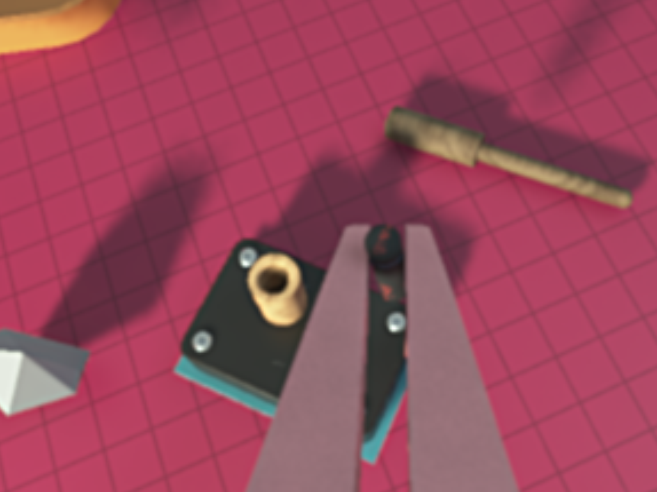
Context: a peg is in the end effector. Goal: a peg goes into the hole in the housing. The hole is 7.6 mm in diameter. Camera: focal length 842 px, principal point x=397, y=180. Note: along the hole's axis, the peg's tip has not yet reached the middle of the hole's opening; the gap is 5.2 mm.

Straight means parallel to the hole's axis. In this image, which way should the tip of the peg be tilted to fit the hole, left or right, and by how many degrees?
Left, 4 degrees

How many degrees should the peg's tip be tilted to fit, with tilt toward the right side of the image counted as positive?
-4°

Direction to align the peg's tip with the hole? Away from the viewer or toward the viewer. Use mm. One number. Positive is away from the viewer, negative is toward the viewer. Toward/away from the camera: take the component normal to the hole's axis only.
11

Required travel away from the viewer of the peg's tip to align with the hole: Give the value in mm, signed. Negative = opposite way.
11

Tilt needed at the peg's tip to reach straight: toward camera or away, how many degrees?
Toward, 3°

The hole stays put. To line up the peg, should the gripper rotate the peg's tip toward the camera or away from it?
Rotate the tip 3° toward the camera.

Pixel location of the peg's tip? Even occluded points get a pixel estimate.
x=395, y=286

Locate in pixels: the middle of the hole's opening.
x=273, y=278

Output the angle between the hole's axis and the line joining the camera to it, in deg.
20°

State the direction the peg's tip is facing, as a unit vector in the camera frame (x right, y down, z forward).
[0.06, 0.35, 0.94]

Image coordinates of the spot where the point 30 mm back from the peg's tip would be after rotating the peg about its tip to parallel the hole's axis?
x=395, y=241

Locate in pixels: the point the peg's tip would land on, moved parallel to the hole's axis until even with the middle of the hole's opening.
x=395, y=293

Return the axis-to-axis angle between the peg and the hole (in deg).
5°
